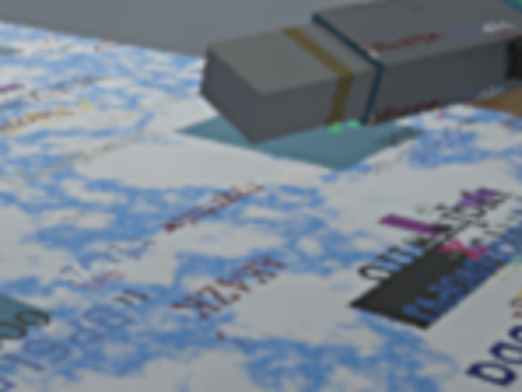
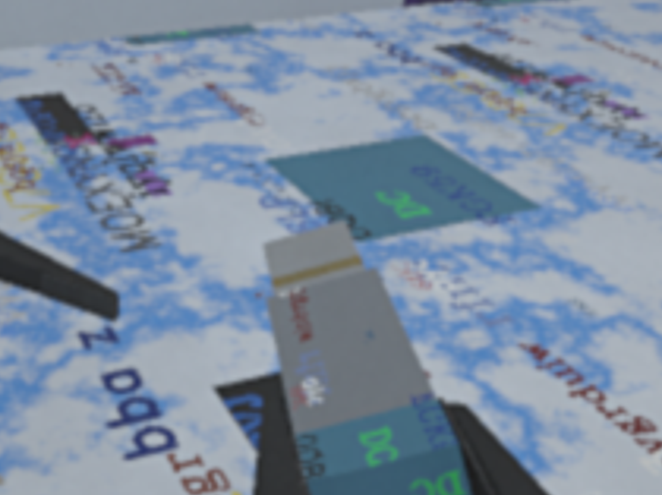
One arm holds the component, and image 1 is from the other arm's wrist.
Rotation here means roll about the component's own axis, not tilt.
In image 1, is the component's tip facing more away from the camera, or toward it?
Toward

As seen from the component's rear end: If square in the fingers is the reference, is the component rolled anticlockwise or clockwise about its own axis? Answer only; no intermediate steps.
Anticlockwise

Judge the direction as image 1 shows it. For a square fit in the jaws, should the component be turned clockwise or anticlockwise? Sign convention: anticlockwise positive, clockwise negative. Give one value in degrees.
18.2

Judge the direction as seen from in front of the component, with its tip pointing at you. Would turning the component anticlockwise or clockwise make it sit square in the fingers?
Anticlockwise

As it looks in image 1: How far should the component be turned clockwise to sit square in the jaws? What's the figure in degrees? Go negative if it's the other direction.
-18.2
